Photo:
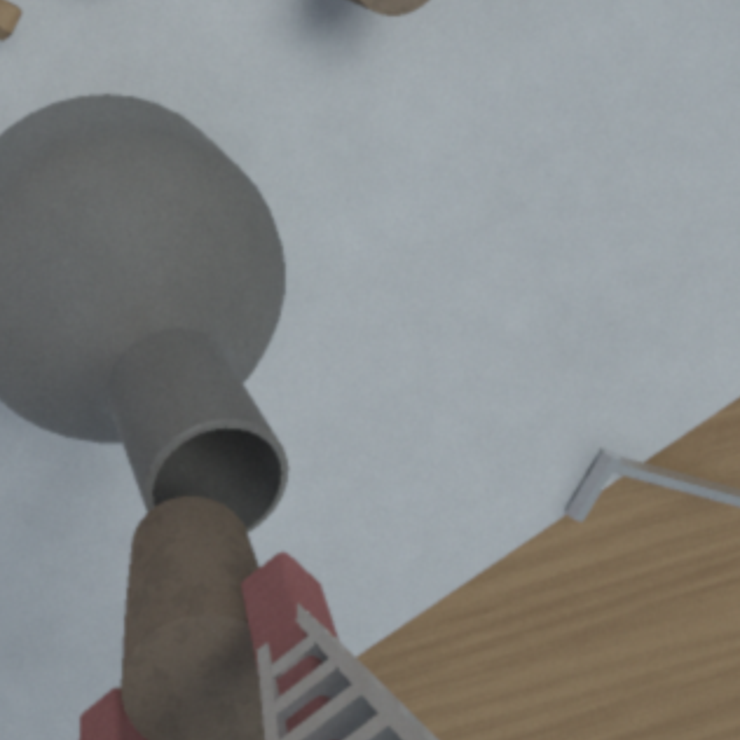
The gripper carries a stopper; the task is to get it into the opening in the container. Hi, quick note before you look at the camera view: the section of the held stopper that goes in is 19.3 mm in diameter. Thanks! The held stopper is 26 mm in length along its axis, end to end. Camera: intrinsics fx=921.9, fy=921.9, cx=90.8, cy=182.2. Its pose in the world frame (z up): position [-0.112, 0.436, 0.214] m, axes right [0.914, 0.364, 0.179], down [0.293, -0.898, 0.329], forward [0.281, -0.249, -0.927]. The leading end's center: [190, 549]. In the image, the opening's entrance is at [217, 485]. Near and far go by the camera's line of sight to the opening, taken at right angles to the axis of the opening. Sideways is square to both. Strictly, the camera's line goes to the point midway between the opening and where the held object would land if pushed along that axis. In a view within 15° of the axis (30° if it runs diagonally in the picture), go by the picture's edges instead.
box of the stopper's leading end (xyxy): [131, 496, 249, 600]
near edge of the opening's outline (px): [196, 435]
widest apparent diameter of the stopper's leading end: 119 px
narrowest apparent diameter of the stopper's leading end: 103 px
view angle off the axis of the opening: 42°
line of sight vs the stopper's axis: 36°
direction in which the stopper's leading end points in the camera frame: [0.03, -0.24, 0.97]
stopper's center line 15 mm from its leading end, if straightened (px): [222, 629]
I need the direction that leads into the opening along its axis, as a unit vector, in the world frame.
[0.00, 0.00, -1.00]
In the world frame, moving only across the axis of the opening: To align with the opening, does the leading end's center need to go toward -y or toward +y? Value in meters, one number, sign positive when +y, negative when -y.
+0.0099
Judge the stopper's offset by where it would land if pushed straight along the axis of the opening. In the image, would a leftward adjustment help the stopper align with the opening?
No
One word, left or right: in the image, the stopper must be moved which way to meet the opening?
right
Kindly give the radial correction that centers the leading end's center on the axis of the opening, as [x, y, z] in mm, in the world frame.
[0.8, 9.9, 0.0]
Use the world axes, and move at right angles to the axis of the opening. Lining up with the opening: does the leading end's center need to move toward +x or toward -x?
+x
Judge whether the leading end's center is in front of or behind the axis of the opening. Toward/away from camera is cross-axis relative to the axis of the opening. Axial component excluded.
behind
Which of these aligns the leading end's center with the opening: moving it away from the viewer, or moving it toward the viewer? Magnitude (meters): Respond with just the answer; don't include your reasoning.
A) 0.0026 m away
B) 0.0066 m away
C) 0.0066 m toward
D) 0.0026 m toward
C
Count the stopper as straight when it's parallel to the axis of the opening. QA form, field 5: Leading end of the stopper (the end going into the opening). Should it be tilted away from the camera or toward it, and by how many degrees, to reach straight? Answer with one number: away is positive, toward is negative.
-10°
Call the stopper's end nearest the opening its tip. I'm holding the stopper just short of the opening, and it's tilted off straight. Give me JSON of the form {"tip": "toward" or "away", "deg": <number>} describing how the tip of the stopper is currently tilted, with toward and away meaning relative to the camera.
{"tip": "away", "deg": 10}
